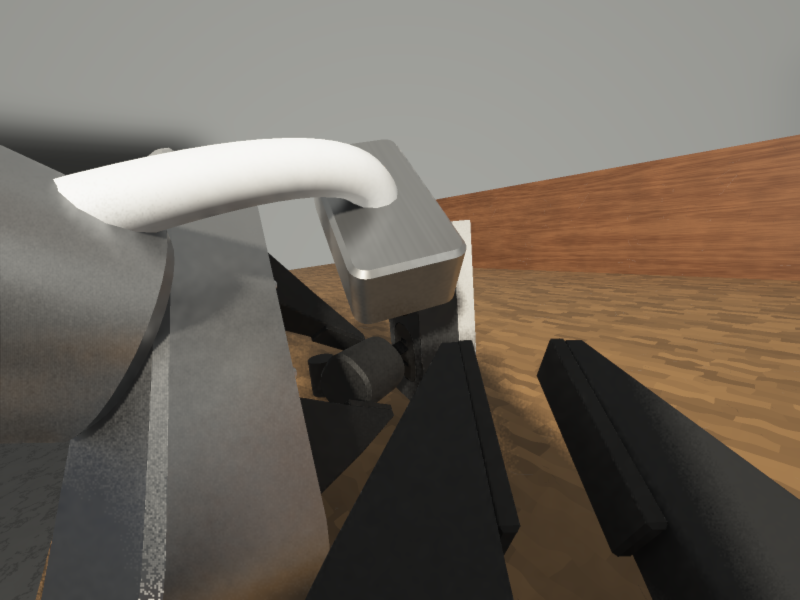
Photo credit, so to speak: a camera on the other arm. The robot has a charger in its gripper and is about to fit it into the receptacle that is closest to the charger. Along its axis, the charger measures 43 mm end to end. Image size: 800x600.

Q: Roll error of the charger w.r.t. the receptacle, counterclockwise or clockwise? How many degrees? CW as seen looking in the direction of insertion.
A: clockwise, 41°
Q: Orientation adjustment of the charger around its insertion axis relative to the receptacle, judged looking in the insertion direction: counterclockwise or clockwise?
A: counterclockwise
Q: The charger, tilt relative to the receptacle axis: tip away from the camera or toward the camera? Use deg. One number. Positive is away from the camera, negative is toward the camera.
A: 32
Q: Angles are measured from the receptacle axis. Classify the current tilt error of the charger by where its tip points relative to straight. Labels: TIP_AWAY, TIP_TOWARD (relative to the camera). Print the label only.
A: TIP_AWAY
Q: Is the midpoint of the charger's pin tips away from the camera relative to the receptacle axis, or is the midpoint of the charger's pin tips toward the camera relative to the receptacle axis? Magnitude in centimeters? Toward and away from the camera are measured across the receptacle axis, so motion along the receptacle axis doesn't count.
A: toward, 0.02 cm
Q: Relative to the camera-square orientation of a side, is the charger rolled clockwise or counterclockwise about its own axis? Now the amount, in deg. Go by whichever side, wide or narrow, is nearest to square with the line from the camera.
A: counterclockwise, 16°
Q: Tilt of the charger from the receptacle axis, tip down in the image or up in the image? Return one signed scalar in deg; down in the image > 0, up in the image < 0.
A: -11
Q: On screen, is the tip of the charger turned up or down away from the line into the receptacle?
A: up
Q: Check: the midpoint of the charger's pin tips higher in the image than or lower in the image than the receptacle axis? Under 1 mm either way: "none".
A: none
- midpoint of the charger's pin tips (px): (398, 353)
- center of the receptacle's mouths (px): (404, 352)
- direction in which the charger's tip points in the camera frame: [0.54, -0.21, 0.82]
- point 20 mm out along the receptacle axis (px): (368, 360)
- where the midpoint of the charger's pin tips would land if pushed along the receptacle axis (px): (404, 351)
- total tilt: 34°
